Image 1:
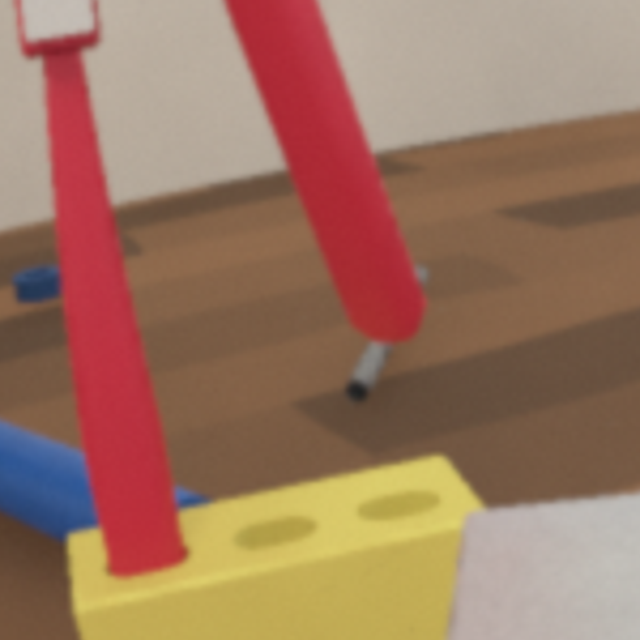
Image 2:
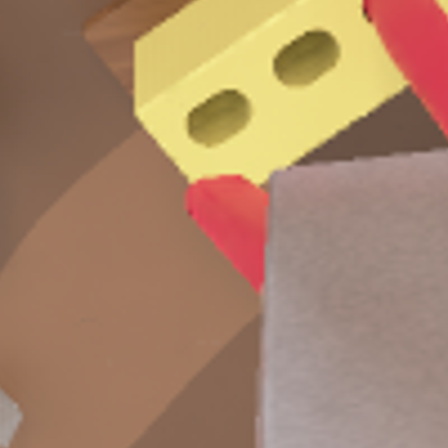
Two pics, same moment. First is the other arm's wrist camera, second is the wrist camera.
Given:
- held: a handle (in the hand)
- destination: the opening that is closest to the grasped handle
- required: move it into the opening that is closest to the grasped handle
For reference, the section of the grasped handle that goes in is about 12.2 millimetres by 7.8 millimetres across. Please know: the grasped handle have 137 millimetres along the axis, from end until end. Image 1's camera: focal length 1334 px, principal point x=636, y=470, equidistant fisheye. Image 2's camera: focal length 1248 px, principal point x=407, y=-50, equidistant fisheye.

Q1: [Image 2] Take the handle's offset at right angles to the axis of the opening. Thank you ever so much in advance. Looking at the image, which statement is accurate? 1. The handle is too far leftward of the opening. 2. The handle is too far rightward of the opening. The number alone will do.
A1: 1

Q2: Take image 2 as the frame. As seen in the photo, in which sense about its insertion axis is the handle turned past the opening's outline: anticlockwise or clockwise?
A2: clockwise

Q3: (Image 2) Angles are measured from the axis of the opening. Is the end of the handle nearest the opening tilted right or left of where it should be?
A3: left

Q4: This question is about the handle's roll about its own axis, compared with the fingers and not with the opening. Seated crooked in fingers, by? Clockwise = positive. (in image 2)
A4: +7°

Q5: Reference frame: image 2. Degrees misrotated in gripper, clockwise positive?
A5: +7°

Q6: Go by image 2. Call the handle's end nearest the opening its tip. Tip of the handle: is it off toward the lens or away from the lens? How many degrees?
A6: Away from the lens, 17°

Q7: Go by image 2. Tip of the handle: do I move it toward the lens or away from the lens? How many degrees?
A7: Toward the lens, 17°
